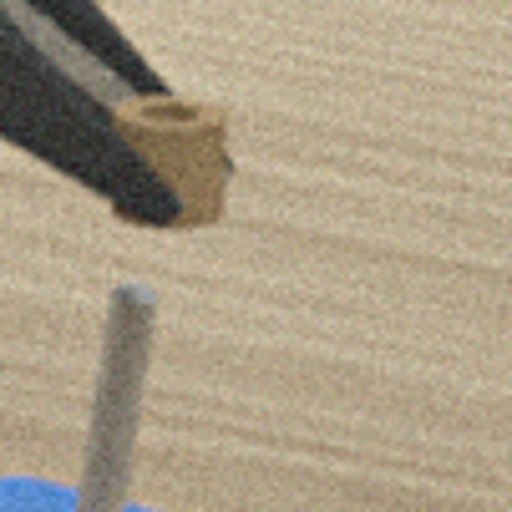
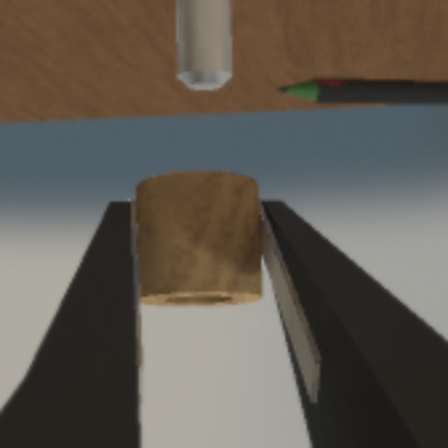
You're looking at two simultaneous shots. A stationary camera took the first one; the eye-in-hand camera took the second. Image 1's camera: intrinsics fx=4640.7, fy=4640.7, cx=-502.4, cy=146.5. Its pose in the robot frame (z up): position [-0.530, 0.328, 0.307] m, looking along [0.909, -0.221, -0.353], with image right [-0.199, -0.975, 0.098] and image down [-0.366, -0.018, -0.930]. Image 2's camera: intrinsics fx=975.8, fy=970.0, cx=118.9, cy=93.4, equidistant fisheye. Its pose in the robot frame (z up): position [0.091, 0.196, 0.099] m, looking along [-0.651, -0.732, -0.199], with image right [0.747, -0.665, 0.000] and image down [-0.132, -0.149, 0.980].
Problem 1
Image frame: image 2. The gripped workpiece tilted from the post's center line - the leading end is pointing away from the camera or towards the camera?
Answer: Away
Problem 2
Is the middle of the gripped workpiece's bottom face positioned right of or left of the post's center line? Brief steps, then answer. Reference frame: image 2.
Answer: Leading end at x=197, y=185, post at x=204, y=86
Gap along the axis ≈ 11.8 mm
Pushed straight on, it lands at x=195, y=91
Its miss has a component of 9.1 px left
Scale that way ≈ 8.08 px/mm
Offset = 9.1 / 8.08 = 1.1 mm
Answer: Left
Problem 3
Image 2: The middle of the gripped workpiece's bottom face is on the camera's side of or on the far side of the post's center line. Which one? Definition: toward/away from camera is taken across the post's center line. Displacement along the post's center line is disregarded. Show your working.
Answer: Image 2: leading end at x=197, y=185, post at x=204, y=86
Image 1: leading end at x=167, y=213, post at x=136, y=286
Let g be the gap along the axis, d the offset away from image 2's camera, and s the offset to the right in image 2
s ≈ -1.1 mm
In image 2 it looks 12.2 mm out along the axis: 0.98 g + 0.21 d = 12.2
In image 1 it looks 2.6 mm across the axis (right is positive): 0.97 d + 0.25 s = 2.6
Solving: g = 11.8 mm, d = 3.0 mm
Answer: Far side
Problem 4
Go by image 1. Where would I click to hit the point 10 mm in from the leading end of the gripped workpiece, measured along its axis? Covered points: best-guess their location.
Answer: x=169, y=143
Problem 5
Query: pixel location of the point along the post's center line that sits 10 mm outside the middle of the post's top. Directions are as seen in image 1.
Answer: x=146, y=218
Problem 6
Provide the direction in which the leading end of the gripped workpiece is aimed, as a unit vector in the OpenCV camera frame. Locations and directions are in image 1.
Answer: [0.01, 0.96, 0.29]
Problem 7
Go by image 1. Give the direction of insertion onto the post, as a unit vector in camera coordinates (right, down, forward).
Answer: [-0.10, 0.93, 0.35]
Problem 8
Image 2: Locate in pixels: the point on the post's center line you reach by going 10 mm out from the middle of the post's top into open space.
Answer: x=206, y=167
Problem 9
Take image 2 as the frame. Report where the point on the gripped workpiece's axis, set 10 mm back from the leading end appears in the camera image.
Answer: x=198, y=265
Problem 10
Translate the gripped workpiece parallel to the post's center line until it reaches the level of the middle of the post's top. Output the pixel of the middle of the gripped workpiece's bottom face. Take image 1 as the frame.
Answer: x=154, y=294
